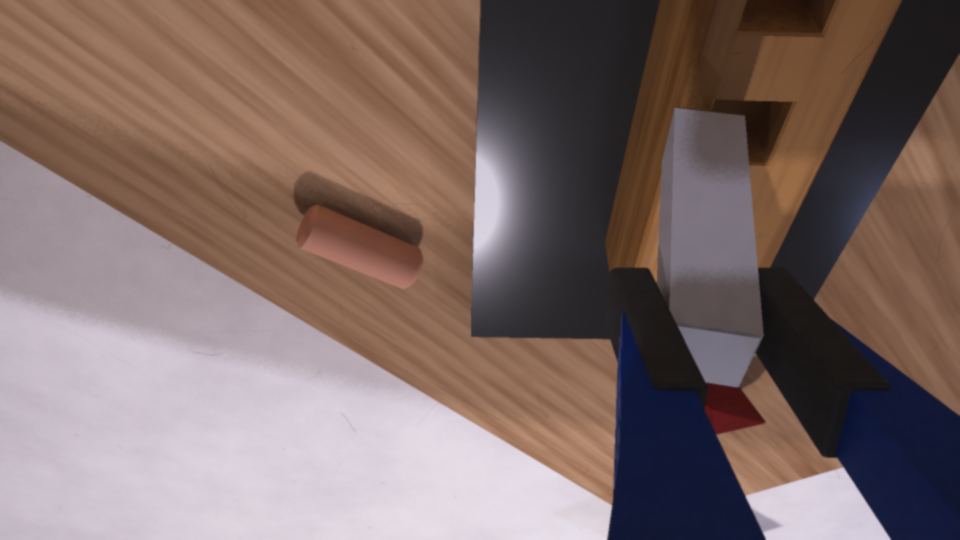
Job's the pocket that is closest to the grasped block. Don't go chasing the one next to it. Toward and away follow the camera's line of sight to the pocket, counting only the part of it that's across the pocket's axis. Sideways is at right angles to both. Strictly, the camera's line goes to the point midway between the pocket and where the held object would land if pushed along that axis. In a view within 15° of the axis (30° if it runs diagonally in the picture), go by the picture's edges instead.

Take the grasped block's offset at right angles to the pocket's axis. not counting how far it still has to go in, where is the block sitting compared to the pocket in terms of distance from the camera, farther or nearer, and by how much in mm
nearer, 5.4 mm

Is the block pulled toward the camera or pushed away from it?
pulled

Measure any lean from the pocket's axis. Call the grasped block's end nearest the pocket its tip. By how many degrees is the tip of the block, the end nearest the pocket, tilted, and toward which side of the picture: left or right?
9° to the right

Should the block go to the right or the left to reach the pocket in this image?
The right

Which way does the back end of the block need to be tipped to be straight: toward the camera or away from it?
The back end needs to be tipped away from the camera.

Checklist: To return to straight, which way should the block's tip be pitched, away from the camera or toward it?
The tip should be pitched 6° toward the camera.

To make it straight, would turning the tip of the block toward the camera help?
Yes
